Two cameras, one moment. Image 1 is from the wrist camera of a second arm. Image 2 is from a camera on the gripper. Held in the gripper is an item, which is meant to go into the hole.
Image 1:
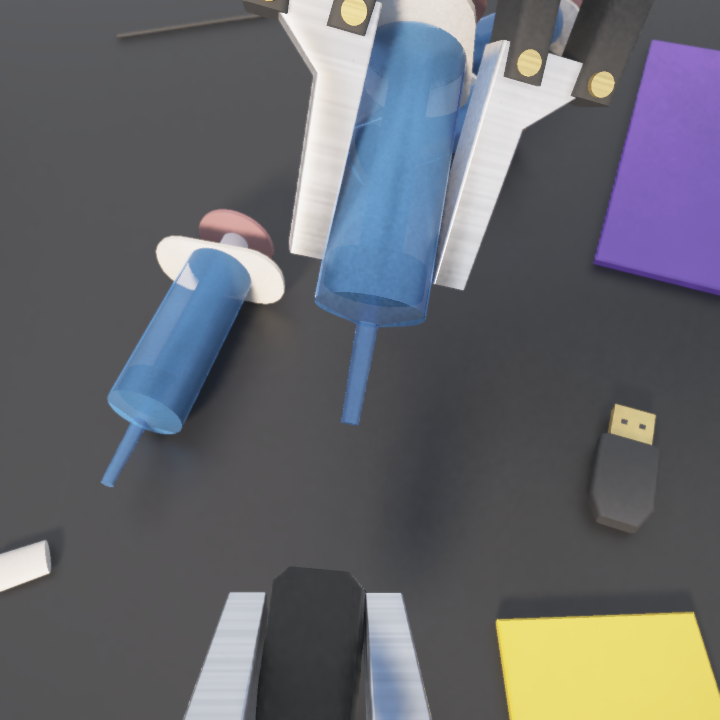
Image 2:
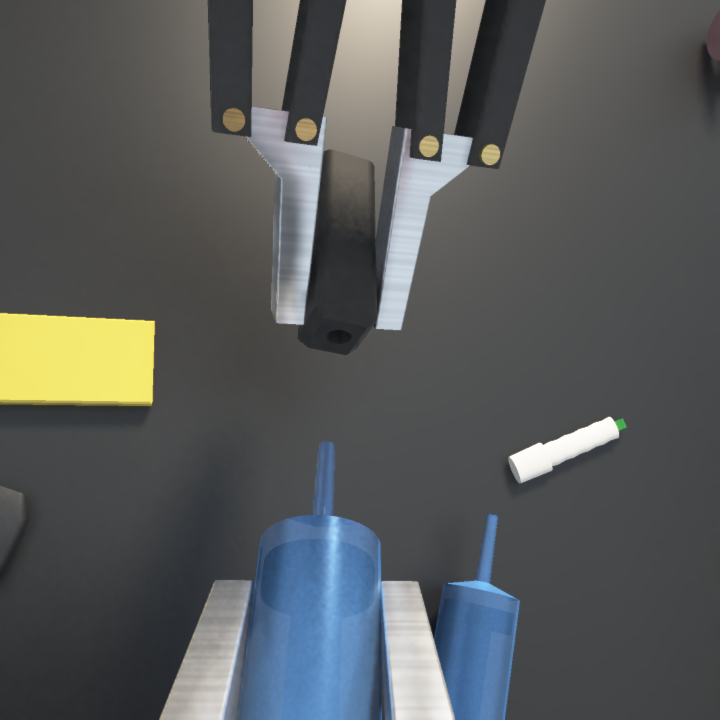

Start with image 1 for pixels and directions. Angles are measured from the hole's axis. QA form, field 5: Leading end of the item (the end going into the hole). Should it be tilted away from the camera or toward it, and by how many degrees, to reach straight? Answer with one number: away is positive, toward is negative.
-13°
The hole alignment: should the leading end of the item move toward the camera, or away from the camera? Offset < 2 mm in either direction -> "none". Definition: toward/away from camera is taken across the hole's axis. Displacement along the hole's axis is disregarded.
none
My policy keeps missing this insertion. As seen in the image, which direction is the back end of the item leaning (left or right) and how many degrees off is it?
Right, 4 degrees
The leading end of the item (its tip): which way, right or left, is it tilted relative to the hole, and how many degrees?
Left, 4°
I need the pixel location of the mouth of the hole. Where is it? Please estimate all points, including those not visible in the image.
[321, 572]
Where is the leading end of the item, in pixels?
[349, 423]
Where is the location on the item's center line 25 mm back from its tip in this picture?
[371, 303]
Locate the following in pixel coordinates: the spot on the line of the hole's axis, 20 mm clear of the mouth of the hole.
[333, 465]
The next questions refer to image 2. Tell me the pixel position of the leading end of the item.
[326, 446]
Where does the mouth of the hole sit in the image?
[338, 337]
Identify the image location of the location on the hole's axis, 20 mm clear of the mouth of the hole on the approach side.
[337, 412]
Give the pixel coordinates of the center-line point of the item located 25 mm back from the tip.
[320, 552]
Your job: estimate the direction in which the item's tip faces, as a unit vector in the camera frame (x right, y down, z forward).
[0.01, -0.73, 0.69]
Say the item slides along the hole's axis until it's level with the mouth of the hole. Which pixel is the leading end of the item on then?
[329, 335]
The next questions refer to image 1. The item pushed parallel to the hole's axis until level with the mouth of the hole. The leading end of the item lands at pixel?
[333, 573]
